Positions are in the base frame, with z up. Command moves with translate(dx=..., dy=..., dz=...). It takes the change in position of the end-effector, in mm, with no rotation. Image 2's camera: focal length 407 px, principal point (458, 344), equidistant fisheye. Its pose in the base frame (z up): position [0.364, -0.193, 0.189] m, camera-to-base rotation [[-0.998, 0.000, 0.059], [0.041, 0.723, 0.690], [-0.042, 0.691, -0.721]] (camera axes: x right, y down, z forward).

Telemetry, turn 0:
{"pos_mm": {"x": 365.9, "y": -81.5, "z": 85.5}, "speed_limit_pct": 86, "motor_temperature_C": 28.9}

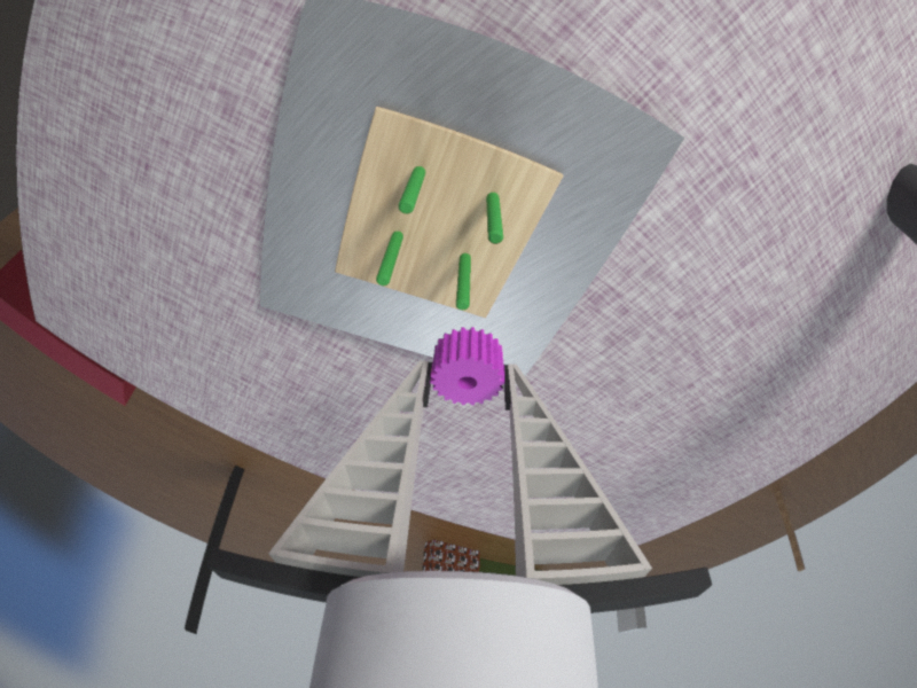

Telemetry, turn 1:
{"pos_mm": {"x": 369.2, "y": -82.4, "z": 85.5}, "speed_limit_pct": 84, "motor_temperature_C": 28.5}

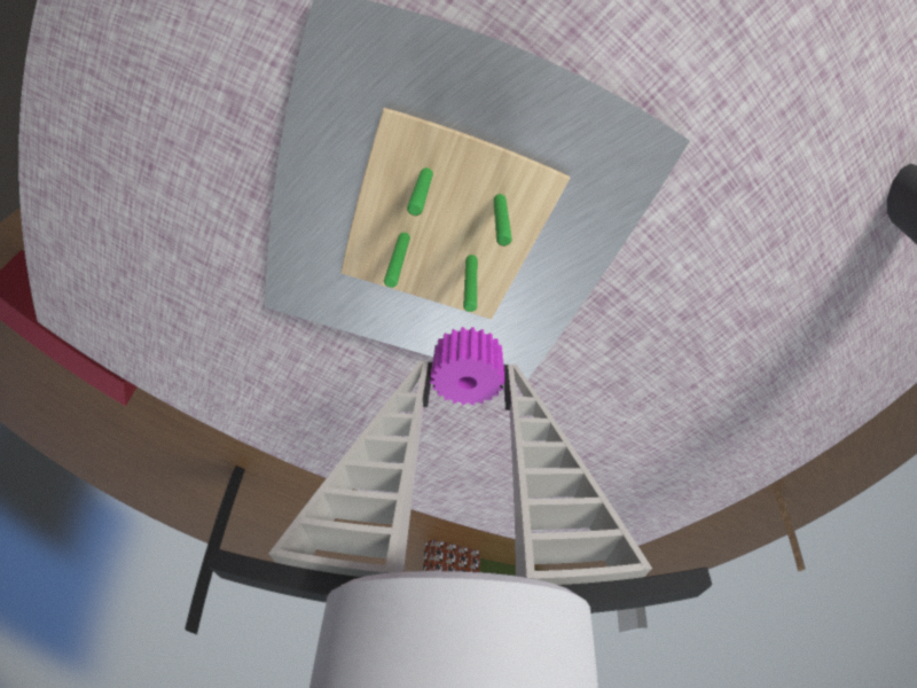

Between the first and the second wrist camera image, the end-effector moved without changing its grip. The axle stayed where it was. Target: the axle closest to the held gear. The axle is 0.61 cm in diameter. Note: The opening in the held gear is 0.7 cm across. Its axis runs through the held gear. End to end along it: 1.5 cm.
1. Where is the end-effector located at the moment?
{"x": 369.2, "y": -82.4, "z": 85.5}
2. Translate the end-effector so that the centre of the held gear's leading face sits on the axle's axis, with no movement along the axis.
translate(dx=-0.1, dy=0.0, dz=0.0)
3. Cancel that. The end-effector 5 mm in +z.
translate(dx=0.0, dy=0.0, dz=5.0)
